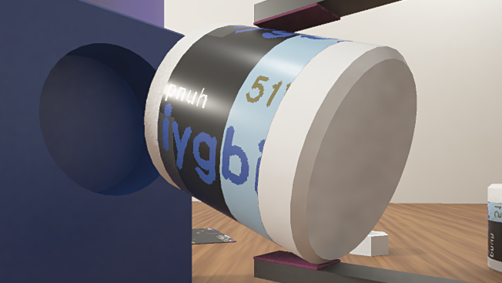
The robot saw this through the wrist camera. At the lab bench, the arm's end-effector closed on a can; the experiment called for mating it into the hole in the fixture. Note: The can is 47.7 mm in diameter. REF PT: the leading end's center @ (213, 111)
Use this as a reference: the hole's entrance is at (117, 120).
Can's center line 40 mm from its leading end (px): (331, 152)
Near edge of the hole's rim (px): (41, 131)
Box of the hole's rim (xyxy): [39, 43, 176, 195]
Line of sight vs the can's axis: 44°
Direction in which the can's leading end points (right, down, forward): [-0.73, -0.32, 0.60]
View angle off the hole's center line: 32°
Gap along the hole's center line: 47.1 mm
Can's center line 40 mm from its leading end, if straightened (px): (340, 93)
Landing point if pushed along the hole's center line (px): (120, 124)
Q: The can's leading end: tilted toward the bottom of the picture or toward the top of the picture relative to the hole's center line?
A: Up
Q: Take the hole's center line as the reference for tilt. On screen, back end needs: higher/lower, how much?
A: Higher, 18°
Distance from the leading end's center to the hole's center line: 1.8 mm
